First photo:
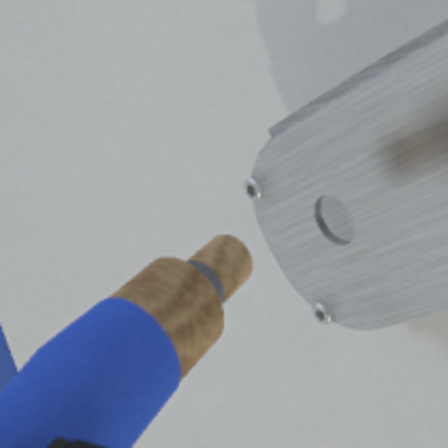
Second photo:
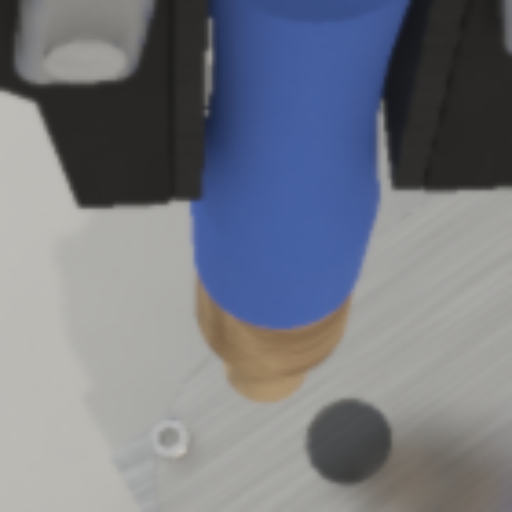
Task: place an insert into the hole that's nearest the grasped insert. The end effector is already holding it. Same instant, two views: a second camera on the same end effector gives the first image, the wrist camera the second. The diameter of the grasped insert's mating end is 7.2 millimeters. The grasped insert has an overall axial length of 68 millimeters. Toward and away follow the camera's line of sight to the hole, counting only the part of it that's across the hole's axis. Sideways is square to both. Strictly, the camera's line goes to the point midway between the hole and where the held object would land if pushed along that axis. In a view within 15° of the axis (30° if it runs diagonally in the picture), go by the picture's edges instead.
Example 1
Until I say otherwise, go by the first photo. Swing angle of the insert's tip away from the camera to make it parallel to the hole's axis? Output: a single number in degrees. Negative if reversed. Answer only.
-17
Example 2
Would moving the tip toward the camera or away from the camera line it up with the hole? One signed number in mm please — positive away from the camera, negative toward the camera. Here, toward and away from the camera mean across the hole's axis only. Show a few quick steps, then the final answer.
The first photo: tip at (231, 258), hole at (334, 220)
The second photo: tip at (265, 365), hole at (348, 441)
Let g be the gap along the axis, d the offset away from the first photo's camera, and s the offset downward in the first photo
s ≈ -3.4 mm
In the first photo it looks 14.9 mm out along the axis: 0.77 g + 0.64 d + 0.01 s = 14.9
In the second photo it looks -0.7 mm across the axis (right is positive): -1.0 d - 0.08 s = -0.7
Solving: g = 18.6 mm, d = 1.0 mm
Final answer: -1.0
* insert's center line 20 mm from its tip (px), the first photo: (150, 334)
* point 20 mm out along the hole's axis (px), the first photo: (240, 283)
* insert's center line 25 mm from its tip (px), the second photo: (278, 241)
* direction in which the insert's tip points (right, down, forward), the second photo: [0.03, 0.46, 0.89]
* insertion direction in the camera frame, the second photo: [0.33, 0.37, 0.87]
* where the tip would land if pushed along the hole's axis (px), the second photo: (318, 420)
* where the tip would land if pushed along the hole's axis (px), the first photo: (318, 203)
